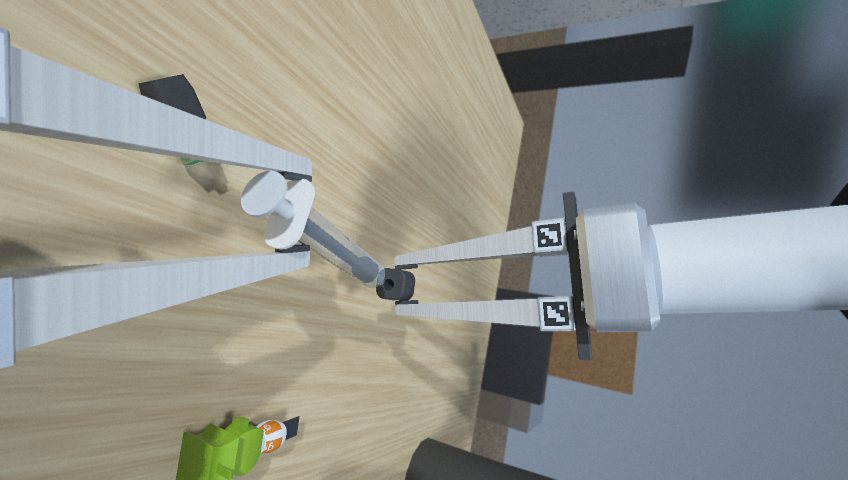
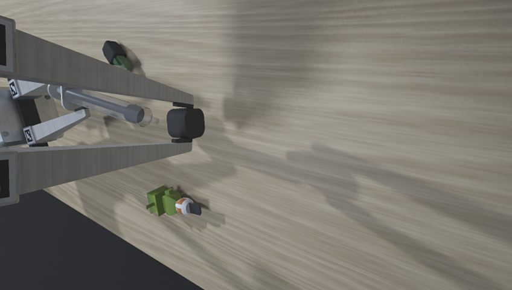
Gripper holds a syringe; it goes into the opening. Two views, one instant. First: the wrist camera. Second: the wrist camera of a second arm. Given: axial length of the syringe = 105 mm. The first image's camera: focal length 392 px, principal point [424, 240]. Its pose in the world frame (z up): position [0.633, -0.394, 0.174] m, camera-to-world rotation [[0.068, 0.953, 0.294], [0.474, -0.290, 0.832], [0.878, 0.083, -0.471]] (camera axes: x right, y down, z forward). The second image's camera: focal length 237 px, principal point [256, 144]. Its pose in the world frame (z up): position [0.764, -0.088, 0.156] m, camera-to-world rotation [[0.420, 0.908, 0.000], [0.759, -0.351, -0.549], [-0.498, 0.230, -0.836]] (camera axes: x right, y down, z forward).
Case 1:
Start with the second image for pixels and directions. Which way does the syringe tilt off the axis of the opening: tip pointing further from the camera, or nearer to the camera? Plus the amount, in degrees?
5 degrees further

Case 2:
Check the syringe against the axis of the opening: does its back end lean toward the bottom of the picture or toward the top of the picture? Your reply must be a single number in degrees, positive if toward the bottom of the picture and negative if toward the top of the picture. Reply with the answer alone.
-13

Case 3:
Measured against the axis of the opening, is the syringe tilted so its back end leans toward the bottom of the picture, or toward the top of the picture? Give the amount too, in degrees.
13 degrees up

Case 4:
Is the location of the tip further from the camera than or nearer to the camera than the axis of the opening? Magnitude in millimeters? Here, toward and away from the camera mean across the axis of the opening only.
3 mm nearer

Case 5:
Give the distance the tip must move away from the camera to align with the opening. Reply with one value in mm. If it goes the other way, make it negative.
+3

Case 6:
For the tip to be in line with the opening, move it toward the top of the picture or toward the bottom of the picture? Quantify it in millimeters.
1 mm down
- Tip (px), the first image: [381, 281]
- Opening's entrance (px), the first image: [388, 284]
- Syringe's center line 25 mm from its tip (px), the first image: [362, 267]
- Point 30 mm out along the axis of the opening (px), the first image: [363, 281]
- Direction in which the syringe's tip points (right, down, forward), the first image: [0.29, 0.38, 0.88]
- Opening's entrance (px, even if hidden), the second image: [177, 123]
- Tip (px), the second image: [157, 121]
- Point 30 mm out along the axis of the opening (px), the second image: [146, 121]
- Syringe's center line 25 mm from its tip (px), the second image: [130, 112]
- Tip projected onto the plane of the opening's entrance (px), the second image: [174, 122]
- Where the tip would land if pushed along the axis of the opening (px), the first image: [393, 283]
